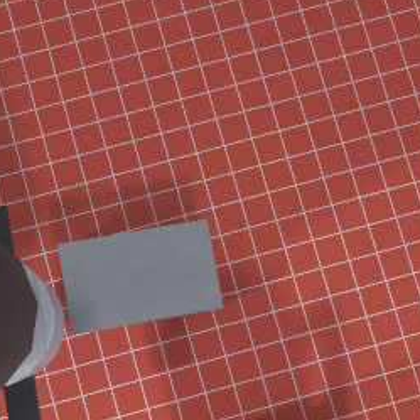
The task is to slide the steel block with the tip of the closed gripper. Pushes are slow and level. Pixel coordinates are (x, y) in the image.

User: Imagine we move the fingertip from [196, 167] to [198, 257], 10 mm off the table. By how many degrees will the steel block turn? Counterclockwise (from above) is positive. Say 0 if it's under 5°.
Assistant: -27

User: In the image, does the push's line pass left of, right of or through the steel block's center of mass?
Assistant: Right of it

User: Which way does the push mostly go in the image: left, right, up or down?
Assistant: down
